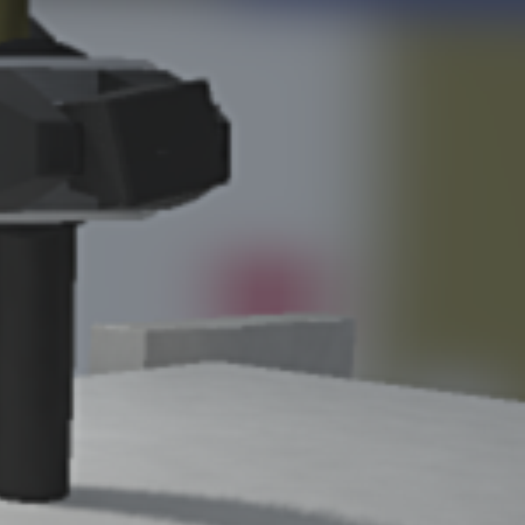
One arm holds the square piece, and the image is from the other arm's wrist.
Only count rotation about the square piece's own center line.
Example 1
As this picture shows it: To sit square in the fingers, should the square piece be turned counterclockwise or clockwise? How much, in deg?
clockwise, 13°
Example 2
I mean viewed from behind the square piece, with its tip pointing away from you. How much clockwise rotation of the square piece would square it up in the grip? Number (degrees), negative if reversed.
-13
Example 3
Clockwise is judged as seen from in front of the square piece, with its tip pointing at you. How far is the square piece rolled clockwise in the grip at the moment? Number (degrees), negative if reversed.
-13
